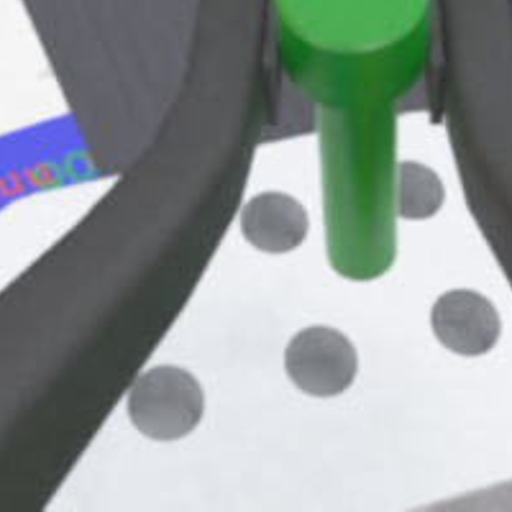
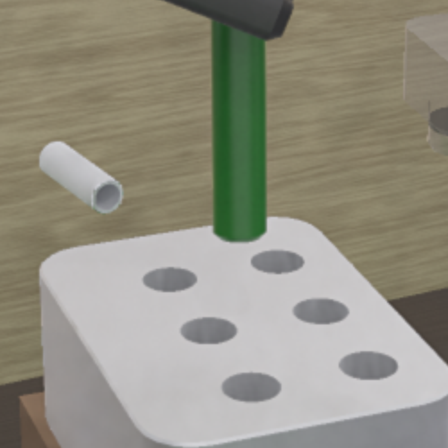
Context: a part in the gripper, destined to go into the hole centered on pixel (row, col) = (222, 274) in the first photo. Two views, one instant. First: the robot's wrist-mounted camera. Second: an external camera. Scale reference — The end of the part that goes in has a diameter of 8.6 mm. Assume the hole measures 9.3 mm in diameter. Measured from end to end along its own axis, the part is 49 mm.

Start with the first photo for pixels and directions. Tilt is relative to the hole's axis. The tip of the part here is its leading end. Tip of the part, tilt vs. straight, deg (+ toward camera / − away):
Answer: -2°

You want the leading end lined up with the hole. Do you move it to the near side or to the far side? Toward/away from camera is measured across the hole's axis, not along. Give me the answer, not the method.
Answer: far side

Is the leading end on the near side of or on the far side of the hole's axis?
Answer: near side

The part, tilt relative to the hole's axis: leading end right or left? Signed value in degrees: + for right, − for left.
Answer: 10

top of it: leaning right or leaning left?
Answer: left
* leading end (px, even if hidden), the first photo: (361, 252)
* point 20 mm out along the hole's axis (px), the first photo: (293, 136)
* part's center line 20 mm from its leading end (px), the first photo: (358, 157)
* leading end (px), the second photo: (239, 237)
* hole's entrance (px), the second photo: (320, 311)
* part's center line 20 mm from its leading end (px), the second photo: (238, 112)
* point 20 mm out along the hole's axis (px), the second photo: (322, 200)
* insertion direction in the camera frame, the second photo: [0.01, 0.91, 0.41]
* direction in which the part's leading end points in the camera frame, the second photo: [0.01, 0.97, 0.25]
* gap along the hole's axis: 17.7 mm
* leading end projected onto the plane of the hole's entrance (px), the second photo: (239, 337)
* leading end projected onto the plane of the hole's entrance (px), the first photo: (339, 323)

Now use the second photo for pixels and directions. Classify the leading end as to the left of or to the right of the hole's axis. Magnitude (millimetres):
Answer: 13.1 mm left
